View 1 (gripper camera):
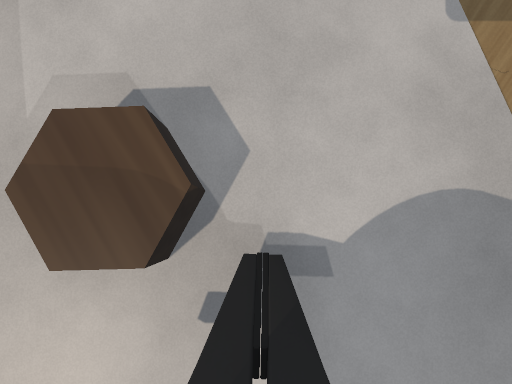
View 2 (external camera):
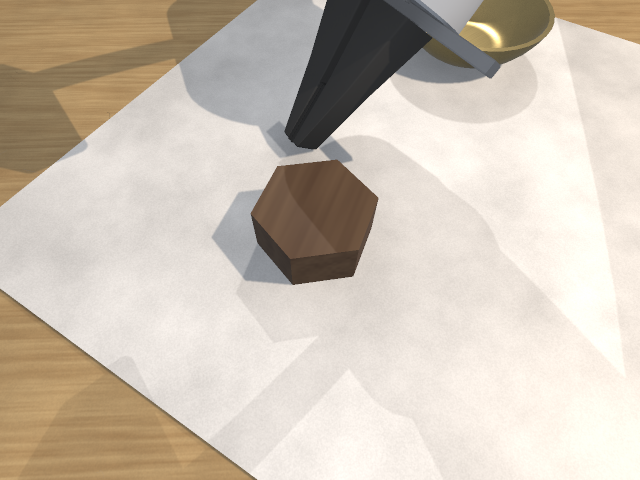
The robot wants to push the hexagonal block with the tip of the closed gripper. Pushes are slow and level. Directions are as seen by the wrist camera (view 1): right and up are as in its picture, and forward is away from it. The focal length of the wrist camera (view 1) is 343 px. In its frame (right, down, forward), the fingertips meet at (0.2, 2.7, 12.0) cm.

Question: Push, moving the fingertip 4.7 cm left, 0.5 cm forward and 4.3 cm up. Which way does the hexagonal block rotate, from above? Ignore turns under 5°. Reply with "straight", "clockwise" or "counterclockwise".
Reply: counterclockwise
